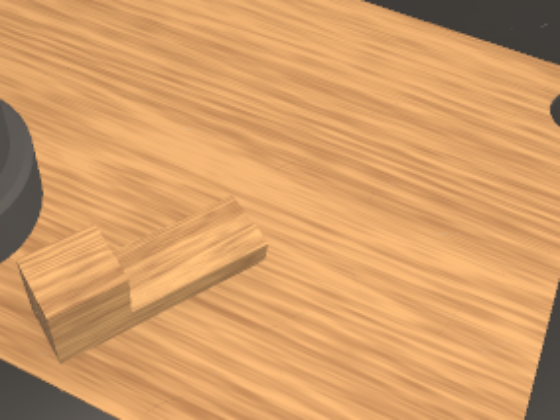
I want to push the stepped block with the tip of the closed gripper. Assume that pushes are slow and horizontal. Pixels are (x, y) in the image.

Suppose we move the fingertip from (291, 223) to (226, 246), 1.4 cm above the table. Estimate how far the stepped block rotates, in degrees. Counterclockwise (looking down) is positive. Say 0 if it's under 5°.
0
